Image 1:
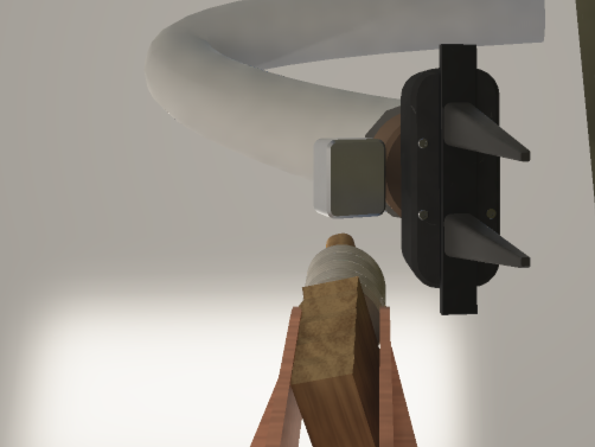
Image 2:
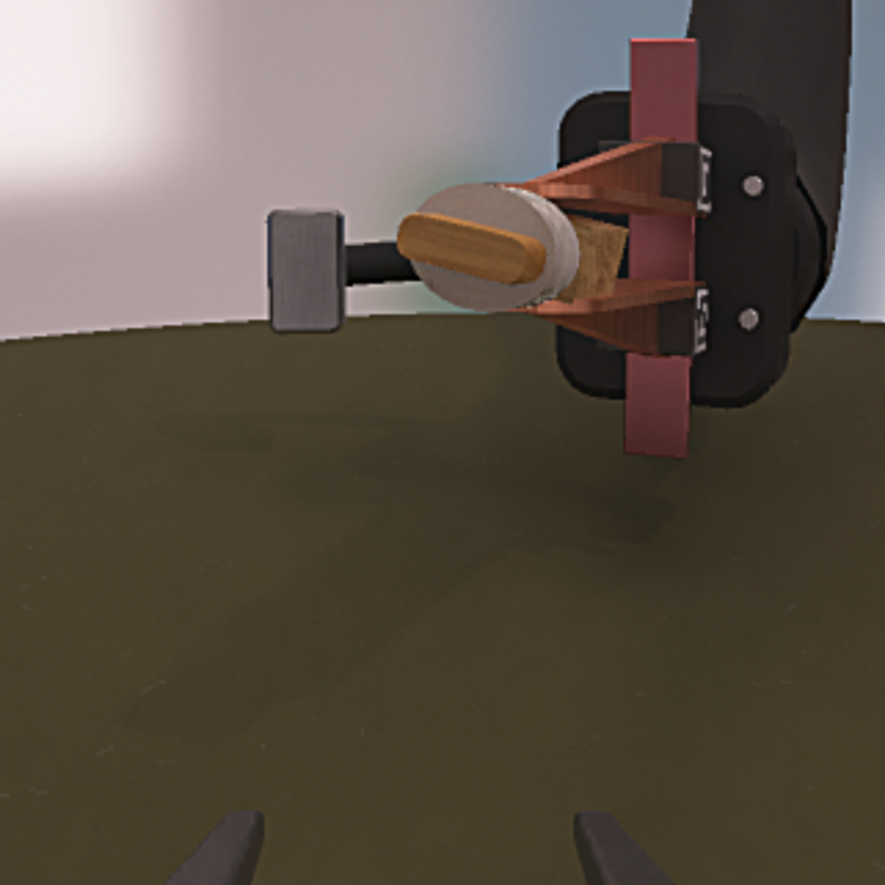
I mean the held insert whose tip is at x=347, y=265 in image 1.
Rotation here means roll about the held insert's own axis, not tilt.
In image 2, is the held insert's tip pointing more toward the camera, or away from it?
Toward
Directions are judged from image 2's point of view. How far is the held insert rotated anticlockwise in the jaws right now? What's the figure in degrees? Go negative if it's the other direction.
-13
